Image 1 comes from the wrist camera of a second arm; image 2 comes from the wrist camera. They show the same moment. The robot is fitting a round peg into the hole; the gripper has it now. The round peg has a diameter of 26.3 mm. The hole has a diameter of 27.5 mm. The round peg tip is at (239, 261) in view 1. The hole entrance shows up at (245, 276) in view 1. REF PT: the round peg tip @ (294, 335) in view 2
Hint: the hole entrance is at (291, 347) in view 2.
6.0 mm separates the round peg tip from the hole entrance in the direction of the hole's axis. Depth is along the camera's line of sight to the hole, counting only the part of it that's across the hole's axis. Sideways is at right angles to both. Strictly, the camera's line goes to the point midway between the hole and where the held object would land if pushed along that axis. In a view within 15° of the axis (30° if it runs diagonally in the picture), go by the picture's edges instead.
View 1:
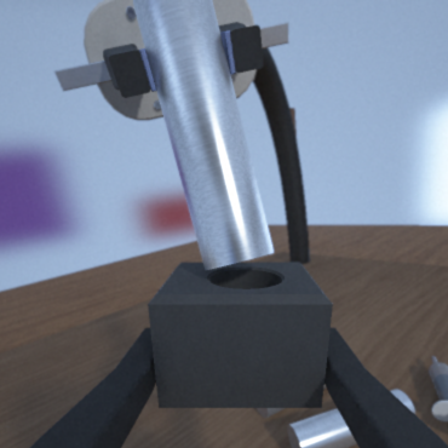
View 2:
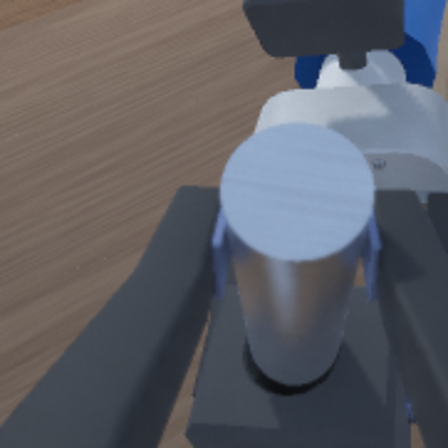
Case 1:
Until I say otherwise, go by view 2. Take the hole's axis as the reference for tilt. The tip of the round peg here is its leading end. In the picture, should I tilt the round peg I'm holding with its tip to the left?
No
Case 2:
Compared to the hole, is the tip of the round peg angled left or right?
Left.
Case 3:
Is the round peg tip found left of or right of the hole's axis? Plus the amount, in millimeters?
right, 2 mm
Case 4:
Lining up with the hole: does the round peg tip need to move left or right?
left
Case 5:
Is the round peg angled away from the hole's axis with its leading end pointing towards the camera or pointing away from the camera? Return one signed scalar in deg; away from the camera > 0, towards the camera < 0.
18
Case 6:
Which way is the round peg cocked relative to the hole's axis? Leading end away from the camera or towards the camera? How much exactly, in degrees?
away, 18 degrees
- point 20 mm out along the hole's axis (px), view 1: (246, 223)
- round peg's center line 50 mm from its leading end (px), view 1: (204, 124)
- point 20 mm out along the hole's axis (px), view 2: (275, 310)
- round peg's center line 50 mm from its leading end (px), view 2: (296, 273)
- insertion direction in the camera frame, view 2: [0.20, 0.76, 0.62]
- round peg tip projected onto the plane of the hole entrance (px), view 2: (299, 346)
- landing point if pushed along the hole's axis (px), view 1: (239, 276)
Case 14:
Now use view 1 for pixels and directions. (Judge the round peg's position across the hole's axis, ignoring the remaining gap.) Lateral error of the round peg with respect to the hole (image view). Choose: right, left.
Left
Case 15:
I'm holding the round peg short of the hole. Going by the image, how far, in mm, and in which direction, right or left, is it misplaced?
2 mm, left
